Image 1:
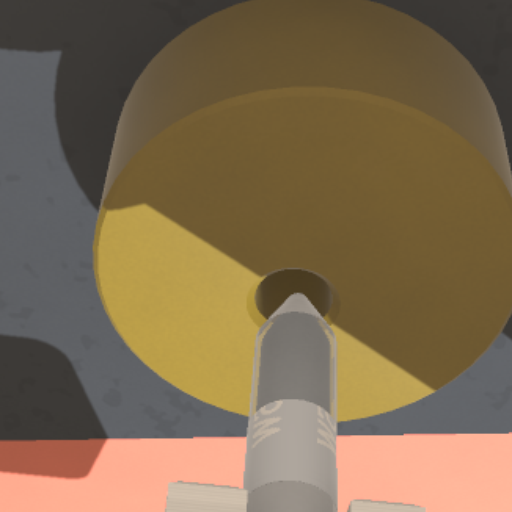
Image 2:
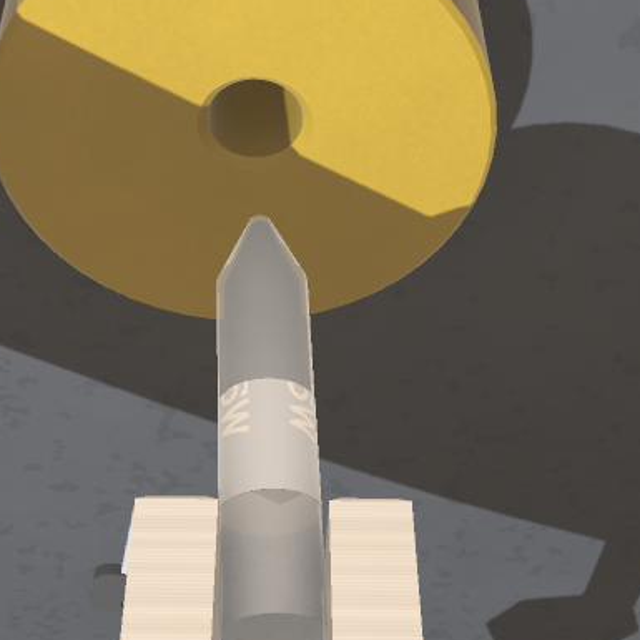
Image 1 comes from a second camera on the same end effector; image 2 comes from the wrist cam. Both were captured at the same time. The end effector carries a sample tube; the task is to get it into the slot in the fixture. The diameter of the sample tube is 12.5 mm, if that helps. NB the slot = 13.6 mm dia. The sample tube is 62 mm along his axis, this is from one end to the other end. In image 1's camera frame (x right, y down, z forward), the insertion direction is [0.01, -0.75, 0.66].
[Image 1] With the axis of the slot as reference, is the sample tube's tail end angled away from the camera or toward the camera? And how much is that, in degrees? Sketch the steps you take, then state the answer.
If it were straight, the sample tube would be seen about 41° from end-on
It's seen about 36° from end-on
Its tail end leans 41 - 36 = 5° toward the camera, so its leading end points away from the camera
Answer: Toward, 5°
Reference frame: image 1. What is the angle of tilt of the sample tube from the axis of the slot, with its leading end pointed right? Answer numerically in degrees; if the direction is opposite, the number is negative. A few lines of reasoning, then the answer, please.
Leading end at (297, 301)
30 mm back along its center line: (292, 427)
If it were straight, that would be at (295, 440)
The difference has a component of 3.3 px left
At about 7.04 px/mm, that's 3.3 / 7.04 = 0.5 mm
Its tail end leans asin(0.5 / 30) = 1° that way, so its leading end points right
Answer: 1
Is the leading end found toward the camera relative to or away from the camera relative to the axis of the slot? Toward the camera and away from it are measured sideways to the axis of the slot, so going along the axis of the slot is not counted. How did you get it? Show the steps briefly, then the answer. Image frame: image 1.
Image 1: leading end at (297, 301), slot at (293, 304)
Image 2: leading end at (259, 222), slot at (255, 126)
Let g be the gap along the axis, d the offset away from image 1's camera, and s the offset to the right in image 1
s ≈ 0.7 mm
In image 1 it looks -0.6 mm out along the axis: 0.66 g + 0.75 d = -0.6
In image 2 it looks 13.3 mm out along the axis: 0.62 g - 0.77 d + 0.13 s = 13.3
Solving: g = 9.7 mm, d = -9.3 mm
Answer: Toward
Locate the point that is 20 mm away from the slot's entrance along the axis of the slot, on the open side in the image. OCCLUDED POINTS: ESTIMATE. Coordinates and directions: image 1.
(291, 387)
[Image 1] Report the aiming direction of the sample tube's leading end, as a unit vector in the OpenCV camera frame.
[0.02, -0.69, 0.72]
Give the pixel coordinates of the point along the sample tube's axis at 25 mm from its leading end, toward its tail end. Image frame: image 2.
(264, 366)
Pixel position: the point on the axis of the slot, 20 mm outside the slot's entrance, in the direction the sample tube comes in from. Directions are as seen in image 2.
(254, 224)
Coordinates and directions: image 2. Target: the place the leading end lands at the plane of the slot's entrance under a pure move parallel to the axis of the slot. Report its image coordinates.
(260, 177)
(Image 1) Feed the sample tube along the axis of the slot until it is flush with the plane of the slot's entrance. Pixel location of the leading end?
(298, 262)
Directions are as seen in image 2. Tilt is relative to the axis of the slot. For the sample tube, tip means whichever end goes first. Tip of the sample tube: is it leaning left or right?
Left.
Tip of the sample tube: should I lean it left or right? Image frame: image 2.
Right.
